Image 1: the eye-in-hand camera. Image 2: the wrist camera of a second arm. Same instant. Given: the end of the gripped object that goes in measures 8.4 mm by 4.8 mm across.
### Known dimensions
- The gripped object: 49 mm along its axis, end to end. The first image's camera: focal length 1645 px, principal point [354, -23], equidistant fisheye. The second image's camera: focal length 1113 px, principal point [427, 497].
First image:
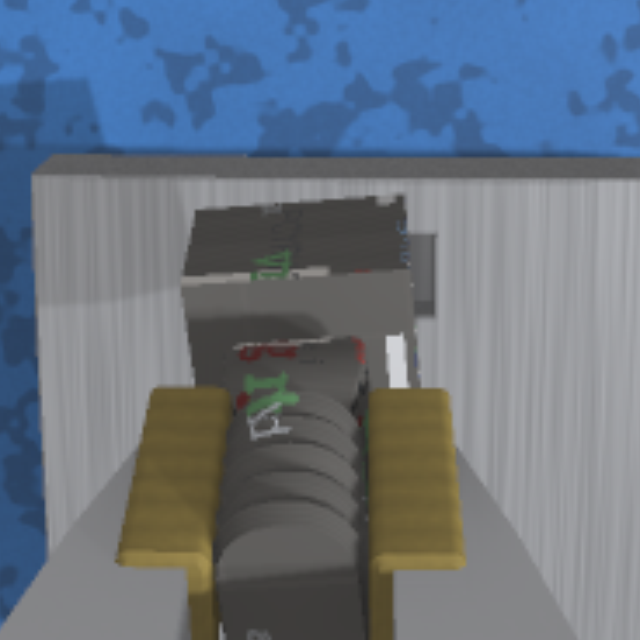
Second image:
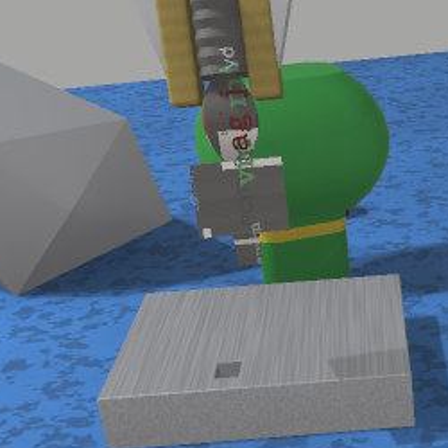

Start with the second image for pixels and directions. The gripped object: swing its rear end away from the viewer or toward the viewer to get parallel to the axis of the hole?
toward
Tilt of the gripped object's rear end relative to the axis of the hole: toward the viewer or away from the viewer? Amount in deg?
13° away
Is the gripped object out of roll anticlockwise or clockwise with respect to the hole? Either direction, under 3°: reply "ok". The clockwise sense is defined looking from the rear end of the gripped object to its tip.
anticlockwise
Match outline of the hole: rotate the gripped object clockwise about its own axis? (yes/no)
yes
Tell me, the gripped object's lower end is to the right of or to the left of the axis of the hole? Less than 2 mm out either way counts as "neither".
right
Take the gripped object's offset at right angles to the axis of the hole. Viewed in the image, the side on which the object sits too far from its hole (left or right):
Right
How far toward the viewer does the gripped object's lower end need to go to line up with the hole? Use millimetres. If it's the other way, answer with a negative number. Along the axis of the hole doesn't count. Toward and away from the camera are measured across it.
-9
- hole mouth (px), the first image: [409, 276]
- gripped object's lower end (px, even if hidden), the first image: [312, 267]
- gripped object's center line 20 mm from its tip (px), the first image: [306, 386]
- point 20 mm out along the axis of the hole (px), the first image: [412, 332]
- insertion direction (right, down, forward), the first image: [0.02, -0.08, 1.00]
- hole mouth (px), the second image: [228, 369]
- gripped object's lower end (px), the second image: [250, 262]
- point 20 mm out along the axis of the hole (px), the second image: [214, 280]
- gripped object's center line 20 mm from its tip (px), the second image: [236, 158]
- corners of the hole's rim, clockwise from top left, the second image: [218, 362], [241, 360], [238, 376], [214, 378]
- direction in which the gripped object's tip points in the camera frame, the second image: [0.09, 0.95, 0.30]
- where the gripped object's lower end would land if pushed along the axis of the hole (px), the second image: [267, 379]
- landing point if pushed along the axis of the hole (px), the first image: [323, 205]
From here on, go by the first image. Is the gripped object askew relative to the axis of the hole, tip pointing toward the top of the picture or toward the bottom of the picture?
up
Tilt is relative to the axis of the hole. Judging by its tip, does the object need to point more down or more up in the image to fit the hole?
down
